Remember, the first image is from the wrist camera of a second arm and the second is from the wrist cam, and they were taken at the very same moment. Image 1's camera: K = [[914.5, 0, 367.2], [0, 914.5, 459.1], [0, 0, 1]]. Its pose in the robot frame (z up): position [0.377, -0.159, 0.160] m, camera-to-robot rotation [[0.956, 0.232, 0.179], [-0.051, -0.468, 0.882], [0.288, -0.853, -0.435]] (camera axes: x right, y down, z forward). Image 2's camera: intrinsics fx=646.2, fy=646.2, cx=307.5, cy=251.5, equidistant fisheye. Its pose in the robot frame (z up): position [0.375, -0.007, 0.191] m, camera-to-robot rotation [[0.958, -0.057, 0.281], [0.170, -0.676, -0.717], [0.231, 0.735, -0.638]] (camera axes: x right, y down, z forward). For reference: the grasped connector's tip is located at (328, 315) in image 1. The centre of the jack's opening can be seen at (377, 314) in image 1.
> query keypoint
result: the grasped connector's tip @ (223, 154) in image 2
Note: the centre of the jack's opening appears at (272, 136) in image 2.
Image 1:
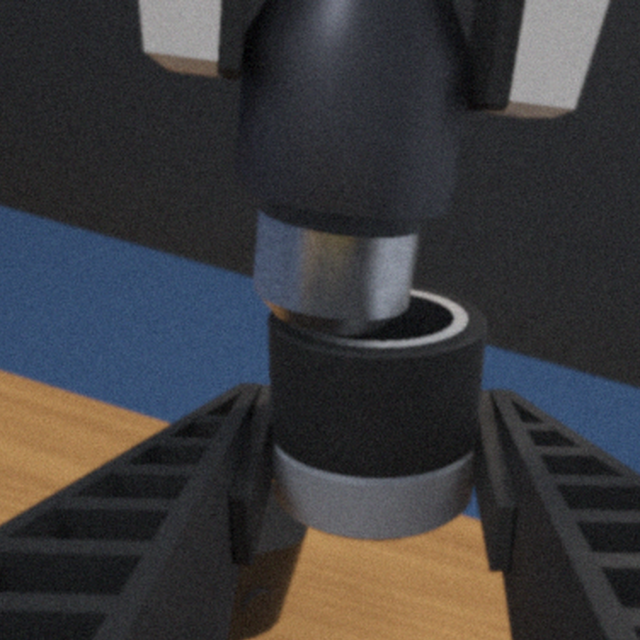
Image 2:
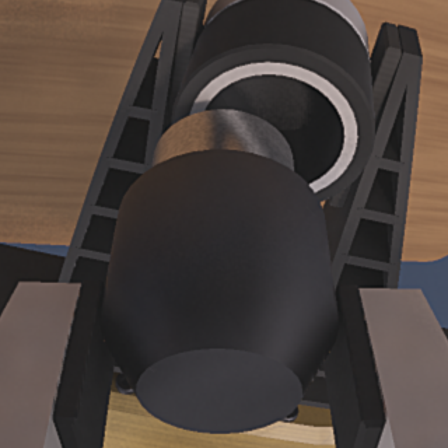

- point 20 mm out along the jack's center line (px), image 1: (381, 138)
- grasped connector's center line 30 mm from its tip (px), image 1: (362, 29)
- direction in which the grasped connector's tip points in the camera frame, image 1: [-0.13, 0.88, 0.45]
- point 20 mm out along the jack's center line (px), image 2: (257, 250)
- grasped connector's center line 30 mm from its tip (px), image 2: (219, 350)
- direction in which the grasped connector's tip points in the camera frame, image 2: [-0.08, -0.73, 0.68]
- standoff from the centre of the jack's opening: 1 mm
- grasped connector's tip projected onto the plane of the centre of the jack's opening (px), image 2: (224, 150)
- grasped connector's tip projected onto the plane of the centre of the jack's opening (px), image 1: (328, 324)
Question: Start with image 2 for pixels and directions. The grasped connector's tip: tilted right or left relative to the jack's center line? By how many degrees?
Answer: left, 7 degrees
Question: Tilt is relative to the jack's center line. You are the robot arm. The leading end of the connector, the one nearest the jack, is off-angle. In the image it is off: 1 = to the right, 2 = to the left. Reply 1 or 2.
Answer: 2
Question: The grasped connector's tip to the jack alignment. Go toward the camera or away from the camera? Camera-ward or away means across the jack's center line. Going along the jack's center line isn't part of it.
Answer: toward
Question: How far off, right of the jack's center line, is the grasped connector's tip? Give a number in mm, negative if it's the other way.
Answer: -6
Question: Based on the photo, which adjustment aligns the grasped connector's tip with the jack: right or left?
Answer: right
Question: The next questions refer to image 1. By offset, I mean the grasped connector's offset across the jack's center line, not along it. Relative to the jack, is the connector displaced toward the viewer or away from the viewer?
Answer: Toward the viewer
